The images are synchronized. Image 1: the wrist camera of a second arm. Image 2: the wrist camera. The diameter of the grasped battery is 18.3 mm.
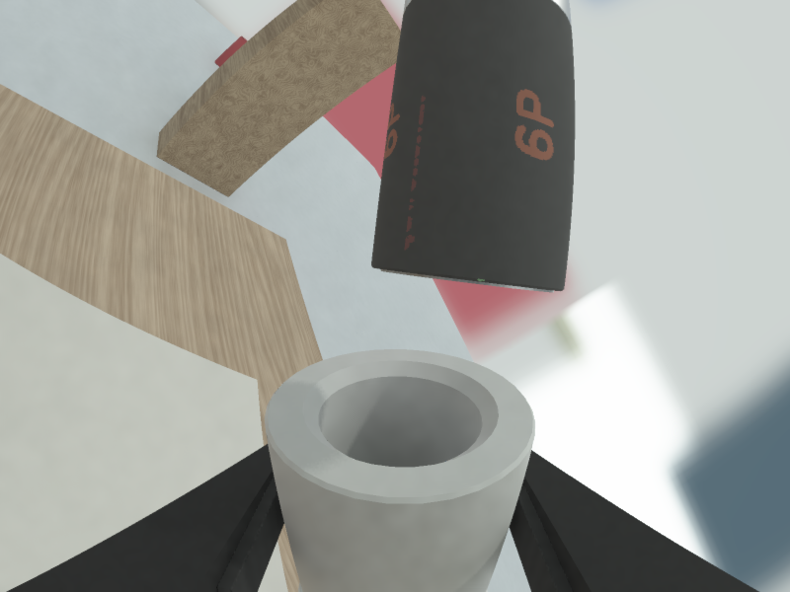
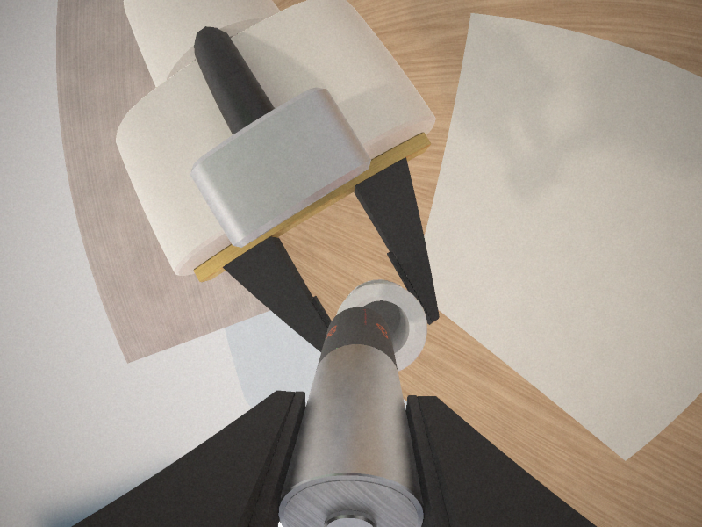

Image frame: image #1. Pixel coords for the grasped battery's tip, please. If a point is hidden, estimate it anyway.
x=467, y=280

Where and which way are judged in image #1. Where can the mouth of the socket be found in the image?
x=400, y=402

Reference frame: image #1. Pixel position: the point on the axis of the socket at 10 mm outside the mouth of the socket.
x=403, y=322

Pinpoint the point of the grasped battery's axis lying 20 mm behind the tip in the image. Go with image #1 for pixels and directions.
x=484, y=86

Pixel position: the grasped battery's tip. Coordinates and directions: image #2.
x=358, y=336

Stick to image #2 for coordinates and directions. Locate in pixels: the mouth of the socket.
x=381, y=329

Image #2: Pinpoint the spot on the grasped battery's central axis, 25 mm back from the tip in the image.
x=357, y=377

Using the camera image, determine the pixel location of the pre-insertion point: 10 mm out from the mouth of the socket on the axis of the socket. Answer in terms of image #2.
x=381, y=334

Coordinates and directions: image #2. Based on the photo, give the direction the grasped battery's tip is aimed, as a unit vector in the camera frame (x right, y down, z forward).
[0.03, -0.16, 0.99]

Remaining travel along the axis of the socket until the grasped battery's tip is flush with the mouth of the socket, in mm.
15.7 mm

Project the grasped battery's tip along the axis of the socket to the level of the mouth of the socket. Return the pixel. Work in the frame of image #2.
x=360, y=329

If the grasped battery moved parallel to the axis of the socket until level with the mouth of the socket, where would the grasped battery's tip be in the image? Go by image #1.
x=453, y=420

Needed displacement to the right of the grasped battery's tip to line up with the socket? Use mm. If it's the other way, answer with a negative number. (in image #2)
6.8

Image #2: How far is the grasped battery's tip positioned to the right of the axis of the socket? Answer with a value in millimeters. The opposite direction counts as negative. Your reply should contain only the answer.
-6.8

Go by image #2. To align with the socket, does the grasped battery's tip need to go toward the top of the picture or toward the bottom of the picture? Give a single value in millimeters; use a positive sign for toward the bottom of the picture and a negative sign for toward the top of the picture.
0.1

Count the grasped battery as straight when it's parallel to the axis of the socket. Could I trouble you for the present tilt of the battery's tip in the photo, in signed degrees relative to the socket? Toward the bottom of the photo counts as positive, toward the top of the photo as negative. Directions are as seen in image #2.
-12.7°

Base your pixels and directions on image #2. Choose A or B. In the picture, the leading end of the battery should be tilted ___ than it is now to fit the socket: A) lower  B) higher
A

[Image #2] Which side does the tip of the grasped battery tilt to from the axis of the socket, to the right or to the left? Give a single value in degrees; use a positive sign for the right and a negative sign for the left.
-1.7

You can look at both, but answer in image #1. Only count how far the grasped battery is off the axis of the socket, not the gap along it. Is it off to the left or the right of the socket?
right

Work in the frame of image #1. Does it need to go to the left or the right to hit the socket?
left
